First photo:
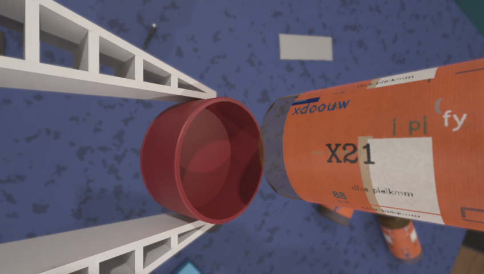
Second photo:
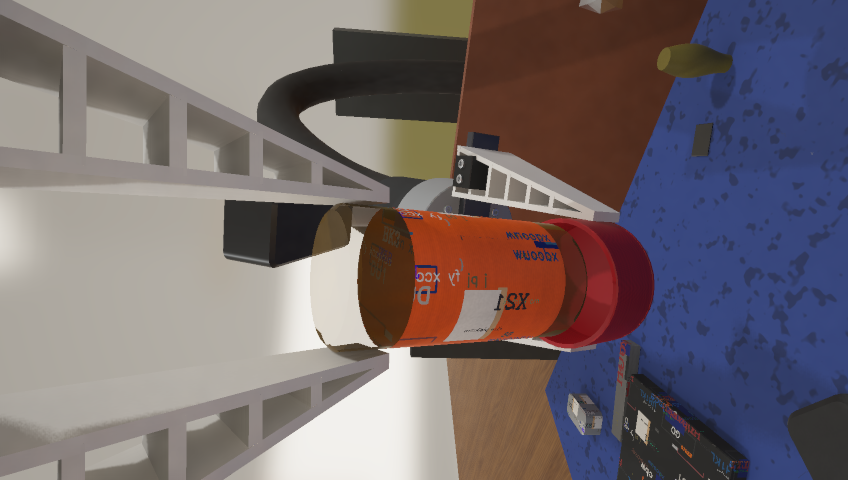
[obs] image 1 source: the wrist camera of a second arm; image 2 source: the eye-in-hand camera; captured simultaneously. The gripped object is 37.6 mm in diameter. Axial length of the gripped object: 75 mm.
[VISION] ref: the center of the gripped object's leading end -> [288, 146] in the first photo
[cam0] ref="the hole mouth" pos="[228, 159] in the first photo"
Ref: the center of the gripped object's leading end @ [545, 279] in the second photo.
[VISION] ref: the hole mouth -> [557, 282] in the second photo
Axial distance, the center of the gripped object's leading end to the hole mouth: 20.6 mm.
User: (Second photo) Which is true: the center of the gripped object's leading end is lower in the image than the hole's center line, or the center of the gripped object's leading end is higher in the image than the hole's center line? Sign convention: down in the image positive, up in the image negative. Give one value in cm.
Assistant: -0.15

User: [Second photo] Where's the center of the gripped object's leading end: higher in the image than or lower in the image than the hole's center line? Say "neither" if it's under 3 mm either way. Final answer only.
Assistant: neither

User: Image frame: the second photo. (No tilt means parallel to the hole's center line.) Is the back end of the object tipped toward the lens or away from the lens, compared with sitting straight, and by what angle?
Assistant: Away from the lens, 4°

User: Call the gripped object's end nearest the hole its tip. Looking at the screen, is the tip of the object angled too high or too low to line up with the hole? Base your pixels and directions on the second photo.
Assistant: Too low

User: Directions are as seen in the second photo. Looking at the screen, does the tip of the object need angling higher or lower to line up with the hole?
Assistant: Higher

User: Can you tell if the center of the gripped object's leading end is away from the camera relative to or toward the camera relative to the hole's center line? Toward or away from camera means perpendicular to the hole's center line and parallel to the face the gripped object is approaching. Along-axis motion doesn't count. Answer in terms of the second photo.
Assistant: toward

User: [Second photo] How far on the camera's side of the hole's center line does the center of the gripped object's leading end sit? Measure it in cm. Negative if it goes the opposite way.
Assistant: 1.21
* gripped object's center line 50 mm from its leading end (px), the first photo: [467, 144]
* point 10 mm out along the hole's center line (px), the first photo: [248, 161]
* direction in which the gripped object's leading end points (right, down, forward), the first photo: [-0.70, 0.04, 0.71]
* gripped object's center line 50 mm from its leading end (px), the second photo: [415, 277]
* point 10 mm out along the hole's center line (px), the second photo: [540, 284]
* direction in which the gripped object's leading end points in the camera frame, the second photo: [0.87, 0.06, 0.49]
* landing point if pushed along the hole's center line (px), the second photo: [583, 276]
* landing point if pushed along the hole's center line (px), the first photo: [246, 145]

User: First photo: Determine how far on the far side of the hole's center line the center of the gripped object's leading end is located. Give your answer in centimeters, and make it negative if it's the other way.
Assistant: 1.05

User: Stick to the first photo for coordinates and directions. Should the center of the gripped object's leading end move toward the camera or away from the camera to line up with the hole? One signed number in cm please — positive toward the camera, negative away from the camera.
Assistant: 1.05
